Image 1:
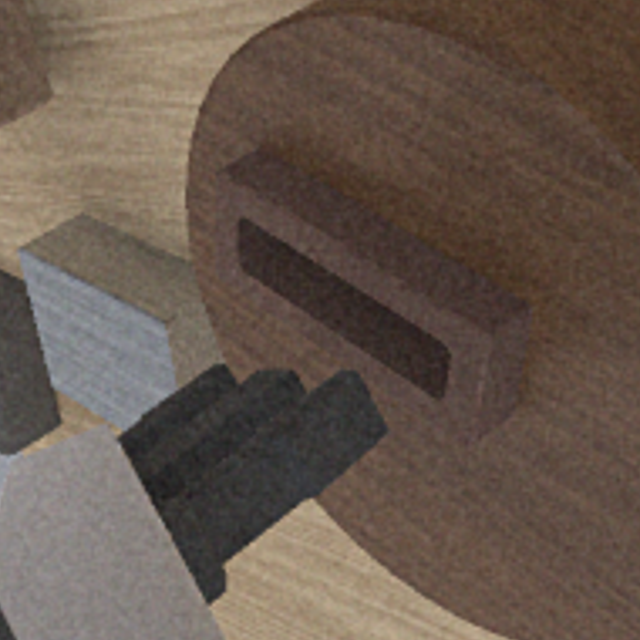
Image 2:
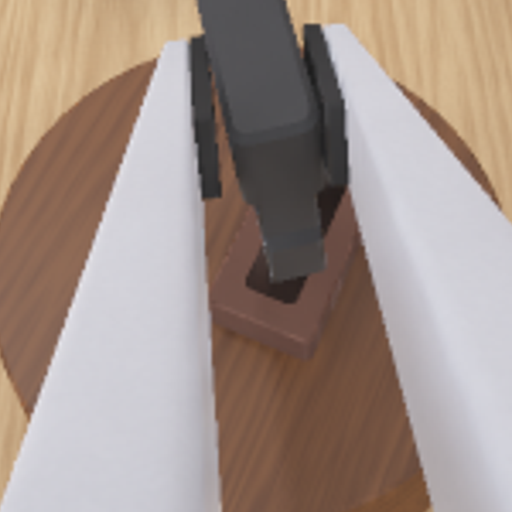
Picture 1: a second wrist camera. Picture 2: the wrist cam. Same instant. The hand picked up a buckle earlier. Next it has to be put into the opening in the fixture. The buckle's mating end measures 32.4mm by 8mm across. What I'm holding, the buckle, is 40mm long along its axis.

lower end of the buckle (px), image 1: (295, 396)
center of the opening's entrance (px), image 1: (336, 304)
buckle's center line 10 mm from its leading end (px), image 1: (229, 446)
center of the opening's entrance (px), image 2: (309, 206)
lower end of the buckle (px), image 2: (277, 190)
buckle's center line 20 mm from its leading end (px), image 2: (262, 110)
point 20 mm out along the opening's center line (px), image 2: (312, 138)
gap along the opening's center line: 12 mm
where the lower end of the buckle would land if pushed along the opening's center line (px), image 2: (277, 227)
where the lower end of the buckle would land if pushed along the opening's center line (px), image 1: (369, 347)
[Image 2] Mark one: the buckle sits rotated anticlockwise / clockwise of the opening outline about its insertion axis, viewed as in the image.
anticlockwise
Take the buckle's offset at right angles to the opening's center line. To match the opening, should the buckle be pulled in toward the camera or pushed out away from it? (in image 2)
Pushed out
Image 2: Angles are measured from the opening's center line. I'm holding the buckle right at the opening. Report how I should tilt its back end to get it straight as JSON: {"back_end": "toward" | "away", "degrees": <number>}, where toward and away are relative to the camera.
{"back_end": "toward", "degrees": 3}
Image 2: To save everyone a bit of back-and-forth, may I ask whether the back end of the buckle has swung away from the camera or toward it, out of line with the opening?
Away
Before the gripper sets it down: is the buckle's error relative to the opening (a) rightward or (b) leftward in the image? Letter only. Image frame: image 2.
b
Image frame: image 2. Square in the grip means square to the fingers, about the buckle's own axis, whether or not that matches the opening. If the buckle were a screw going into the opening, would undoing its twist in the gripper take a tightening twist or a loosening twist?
It would take a tightening twist of 6 degrees.
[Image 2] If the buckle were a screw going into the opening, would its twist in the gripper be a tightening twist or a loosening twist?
It would be a loosening twist of 6 degrees.
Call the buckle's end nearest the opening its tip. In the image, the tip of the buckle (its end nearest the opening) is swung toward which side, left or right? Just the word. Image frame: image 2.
right
